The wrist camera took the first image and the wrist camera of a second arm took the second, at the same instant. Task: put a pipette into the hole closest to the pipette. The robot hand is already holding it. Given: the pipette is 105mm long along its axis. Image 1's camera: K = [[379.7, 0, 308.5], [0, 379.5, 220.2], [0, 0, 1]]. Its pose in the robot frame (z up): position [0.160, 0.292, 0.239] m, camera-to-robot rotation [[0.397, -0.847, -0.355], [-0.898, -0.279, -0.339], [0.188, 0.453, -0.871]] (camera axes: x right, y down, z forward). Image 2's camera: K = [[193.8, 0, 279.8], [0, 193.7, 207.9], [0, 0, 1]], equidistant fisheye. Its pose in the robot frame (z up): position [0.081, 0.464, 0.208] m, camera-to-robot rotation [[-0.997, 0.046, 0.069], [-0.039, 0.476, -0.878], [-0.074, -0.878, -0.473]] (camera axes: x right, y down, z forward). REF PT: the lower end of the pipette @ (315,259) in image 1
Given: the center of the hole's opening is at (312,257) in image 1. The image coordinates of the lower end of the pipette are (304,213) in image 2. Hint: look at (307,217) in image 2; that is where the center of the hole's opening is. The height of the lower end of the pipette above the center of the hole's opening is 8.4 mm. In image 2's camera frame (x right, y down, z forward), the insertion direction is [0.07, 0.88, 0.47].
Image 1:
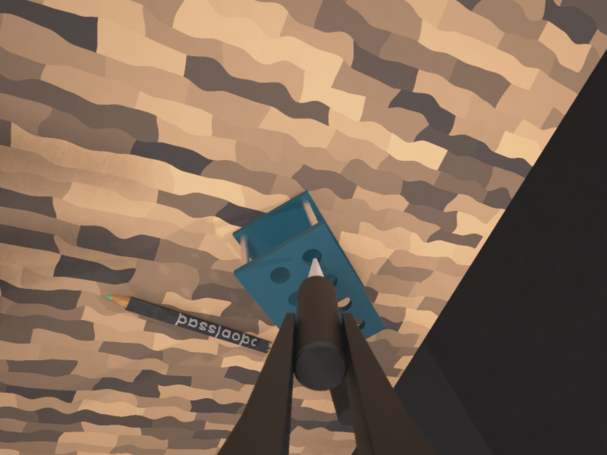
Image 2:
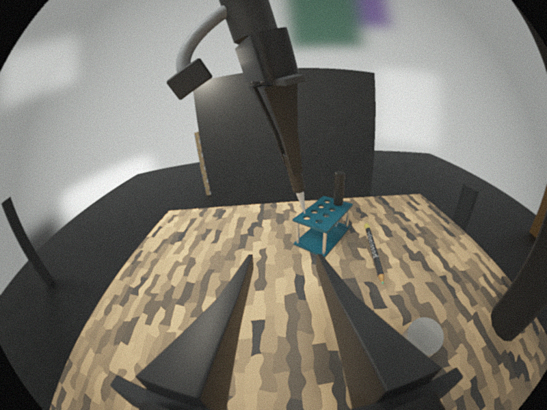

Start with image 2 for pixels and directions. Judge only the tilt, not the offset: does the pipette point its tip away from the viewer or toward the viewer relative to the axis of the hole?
away
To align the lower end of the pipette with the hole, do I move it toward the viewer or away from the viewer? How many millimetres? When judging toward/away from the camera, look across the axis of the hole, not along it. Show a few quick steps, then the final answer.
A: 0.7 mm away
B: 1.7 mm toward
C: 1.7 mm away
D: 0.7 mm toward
Image 2: tip at (304,213), hole at (307,217)
Image 1: tip at (315,259), hole at (312,257)
Let g be the gap along the axis, d the offset away from image 2's camera, and s the offset to the right in image 2
s ≈ -3.3 mm
In image 2 it looks 6.3 mm out along the axis: 0.86 g + 0.52 d = 6.3
In image 1 it looks 1.1 mm across the axis (right is positive): 0.71 d - 0.7 s = 1.1
Solving: g = 8.4 mm, d = -1.7 mm
Answer: C
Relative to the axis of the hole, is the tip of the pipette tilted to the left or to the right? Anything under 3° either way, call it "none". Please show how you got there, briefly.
Tip at (304,213)
50 mm back along its center line: (298,188)
If it were straight, that would be at (304,182)
The difference has a component of 5.3 px to the left
At about 0.72 px/mm, that's 5.3 / 0.72 = 7.4 mm
Its tail end leans asin(7.4 / 50) = 9° that way, so its tip points to the right
Answer: right
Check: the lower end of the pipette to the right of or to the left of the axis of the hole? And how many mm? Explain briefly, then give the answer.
Tip at (304,213), hole at (307,217)
Gap along the axis ≈ 8.4 mm
Pushed straight in, it lands at (304,217)
Its miss has a component of 2.1 px to the left
Scale that way ≈ 0.64 px/mm
Offset = 2.1 / 0.64 = 3.3 mm
Answer: left, 3.3 mm
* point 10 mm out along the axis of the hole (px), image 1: (315,266)
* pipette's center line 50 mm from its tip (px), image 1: (316,295)
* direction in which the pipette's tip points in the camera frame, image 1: [0.00, -0.21, 0.98]
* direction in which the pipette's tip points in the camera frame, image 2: [0.25, 0.70, 0.68]
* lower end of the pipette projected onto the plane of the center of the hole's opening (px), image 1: (312,252)
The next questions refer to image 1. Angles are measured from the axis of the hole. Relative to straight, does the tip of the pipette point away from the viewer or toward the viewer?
away
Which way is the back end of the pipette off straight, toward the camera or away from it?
Toward the camera, by 18°.
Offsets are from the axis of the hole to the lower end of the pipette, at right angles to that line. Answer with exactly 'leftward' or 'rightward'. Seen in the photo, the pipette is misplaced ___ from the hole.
rightward
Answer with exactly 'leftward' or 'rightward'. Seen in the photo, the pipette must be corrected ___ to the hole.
leftward
